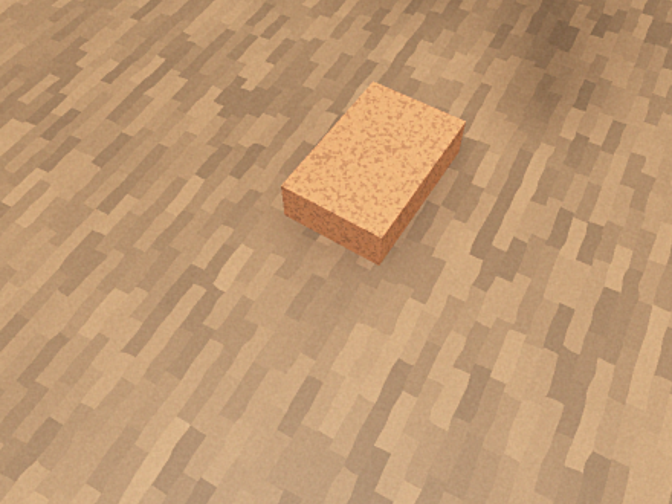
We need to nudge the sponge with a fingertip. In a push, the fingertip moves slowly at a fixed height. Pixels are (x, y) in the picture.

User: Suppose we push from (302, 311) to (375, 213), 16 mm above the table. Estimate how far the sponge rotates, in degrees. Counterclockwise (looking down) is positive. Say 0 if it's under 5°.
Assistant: 10
